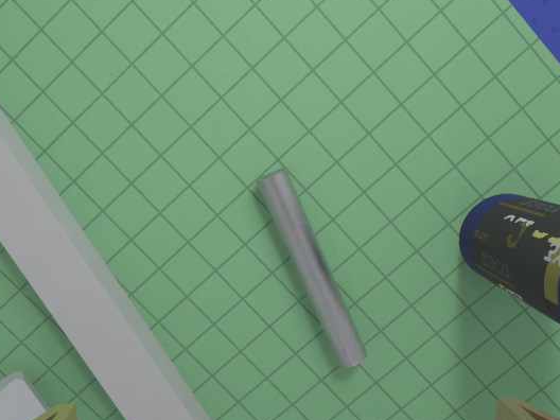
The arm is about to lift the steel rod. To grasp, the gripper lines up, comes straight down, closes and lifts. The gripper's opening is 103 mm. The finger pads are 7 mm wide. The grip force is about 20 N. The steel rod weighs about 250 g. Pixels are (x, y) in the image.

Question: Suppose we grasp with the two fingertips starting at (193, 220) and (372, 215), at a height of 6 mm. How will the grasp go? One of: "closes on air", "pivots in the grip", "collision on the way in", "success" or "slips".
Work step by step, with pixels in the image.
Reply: Way in: clear.
The fingers overlap it by 12 mm from their tips.
Width at the pads: 23 mm
Once gripped, the pads press on it about 25° from head-on.
Weight: about 250 g
Center of mass: (312, 268), 33 mm horizontally from the middle of where it's gripped
That's more twist than the pads can resist.
Answer: pivots in the grip
